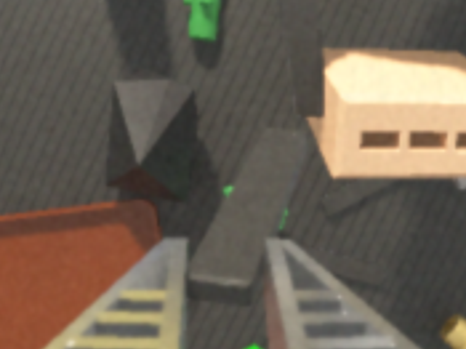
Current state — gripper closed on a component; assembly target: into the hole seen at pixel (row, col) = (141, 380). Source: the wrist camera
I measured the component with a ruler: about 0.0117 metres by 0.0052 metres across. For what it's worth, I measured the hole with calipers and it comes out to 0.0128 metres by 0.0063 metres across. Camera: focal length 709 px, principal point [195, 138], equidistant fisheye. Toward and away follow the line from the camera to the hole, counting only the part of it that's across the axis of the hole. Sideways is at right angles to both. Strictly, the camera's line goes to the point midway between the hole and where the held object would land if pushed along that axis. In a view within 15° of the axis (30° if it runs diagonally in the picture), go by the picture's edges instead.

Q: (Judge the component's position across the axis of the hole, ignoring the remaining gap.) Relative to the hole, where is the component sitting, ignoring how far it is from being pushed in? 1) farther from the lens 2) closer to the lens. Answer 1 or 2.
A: 2
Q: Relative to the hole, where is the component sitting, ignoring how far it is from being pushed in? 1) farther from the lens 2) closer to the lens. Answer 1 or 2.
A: 2
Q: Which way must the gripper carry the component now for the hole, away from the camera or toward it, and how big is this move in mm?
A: Away from the camera, 24 mm.
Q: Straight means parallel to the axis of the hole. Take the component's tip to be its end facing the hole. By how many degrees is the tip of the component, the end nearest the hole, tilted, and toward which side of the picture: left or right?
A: 12° to the right
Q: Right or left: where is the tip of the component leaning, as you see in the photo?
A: right
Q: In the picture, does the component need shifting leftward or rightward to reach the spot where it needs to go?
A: It needs shifting rightward.
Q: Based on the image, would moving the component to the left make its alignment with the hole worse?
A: Yes
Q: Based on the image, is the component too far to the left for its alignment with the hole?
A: Yes
